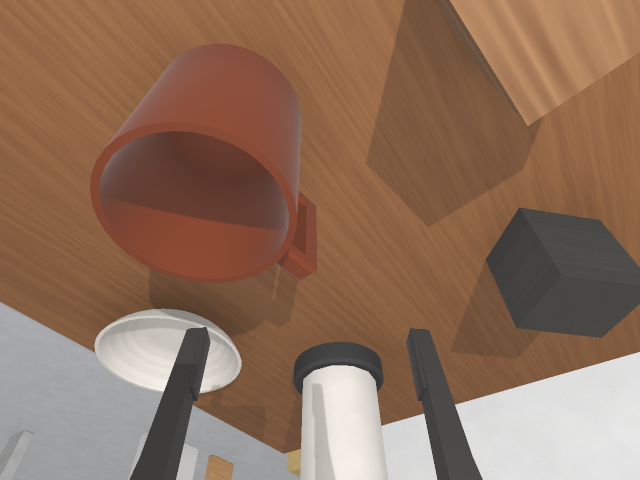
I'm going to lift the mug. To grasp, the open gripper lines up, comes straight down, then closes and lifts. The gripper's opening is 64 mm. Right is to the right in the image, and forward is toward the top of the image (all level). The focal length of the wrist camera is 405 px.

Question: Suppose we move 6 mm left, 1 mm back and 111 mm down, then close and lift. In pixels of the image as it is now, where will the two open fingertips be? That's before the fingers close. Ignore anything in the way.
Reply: (238, 158) and (360, 160)

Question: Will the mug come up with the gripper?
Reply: Yes

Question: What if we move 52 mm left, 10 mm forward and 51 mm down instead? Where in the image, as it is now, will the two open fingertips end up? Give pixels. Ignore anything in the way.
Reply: (96, 213) and (259, 215)

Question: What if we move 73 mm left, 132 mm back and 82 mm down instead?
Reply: (160, 349) and (253, 349)

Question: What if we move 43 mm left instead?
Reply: (73, 335) and (274, 336)

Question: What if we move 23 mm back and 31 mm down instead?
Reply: (233, 303) and (386, 304)

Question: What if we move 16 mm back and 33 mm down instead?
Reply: (231, 288) and (388, 289)

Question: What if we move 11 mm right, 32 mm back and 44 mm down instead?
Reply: (263, 294) and (404, 295)

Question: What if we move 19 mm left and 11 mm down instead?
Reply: (159, 307) and (346, 308)

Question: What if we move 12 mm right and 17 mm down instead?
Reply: (253, 293) and (434, 294)
